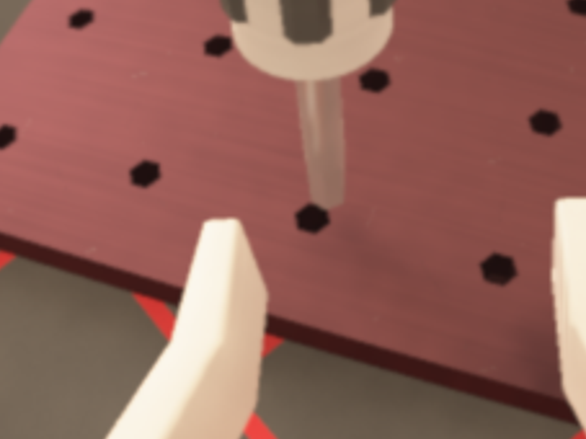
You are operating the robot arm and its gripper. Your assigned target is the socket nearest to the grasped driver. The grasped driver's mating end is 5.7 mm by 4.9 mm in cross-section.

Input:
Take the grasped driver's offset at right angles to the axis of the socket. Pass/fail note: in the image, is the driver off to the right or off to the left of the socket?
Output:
Off to the right

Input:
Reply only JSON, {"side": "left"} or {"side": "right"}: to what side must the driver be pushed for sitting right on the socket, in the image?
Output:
{"side": "left"}

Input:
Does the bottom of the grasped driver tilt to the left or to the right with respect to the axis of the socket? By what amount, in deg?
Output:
2° left

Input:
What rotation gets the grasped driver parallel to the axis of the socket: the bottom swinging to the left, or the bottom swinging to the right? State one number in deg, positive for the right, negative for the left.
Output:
2

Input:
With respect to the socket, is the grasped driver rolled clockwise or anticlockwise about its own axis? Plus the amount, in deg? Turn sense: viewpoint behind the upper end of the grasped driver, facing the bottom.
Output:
16° clockwise

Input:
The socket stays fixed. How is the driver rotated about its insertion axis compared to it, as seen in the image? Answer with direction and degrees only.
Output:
clockwise 16 degrees

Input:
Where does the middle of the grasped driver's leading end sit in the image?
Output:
(328, 195)

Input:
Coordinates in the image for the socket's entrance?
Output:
(312, 218)

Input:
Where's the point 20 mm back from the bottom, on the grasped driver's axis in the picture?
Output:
(320, 112)

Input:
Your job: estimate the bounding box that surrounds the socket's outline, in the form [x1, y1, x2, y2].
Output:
[294, 202, 330, 234]

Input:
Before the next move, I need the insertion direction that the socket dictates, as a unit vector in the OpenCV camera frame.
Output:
[0.00, 0.45, 0.89]

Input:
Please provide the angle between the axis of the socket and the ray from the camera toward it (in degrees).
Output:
33

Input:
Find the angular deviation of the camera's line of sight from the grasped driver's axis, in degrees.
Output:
34

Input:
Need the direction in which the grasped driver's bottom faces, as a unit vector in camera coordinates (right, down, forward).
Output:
[-0.04, 0.46, 0.89]

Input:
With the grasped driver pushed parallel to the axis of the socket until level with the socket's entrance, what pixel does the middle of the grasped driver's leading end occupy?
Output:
(332, 217)
